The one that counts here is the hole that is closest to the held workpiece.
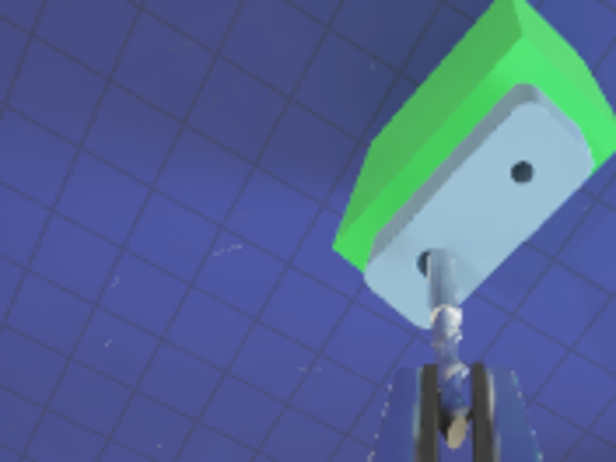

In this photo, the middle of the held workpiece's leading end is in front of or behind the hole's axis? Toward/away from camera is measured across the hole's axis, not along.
In front

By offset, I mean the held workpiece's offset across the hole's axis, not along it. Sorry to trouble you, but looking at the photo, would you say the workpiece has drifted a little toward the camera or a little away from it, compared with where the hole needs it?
toward

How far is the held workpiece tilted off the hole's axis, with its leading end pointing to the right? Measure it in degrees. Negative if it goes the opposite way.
-4

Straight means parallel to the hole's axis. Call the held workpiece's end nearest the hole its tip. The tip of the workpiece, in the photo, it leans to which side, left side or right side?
left

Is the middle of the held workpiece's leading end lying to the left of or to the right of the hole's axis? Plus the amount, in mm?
1.4 mm right

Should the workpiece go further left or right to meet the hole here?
left

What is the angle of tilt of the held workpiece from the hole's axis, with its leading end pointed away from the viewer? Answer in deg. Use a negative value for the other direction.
2

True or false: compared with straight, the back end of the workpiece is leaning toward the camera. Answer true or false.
true

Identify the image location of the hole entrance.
(432, 265)

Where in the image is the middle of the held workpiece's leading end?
(439, 260)

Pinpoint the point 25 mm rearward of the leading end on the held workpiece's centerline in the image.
(444, 304)

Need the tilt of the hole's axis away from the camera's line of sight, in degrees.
23

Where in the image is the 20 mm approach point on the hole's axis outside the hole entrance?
(428, 303)

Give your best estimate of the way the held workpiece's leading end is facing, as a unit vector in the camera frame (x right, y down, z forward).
[-0.06, -0.44, 0.90]

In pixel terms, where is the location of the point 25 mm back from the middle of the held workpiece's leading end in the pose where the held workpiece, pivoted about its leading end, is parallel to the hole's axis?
(434, 308)

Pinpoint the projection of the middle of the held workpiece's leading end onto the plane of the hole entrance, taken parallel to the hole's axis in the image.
(440, 253)

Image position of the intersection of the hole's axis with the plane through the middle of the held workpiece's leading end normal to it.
(431, 272)

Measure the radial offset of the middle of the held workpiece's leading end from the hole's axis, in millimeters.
3.4
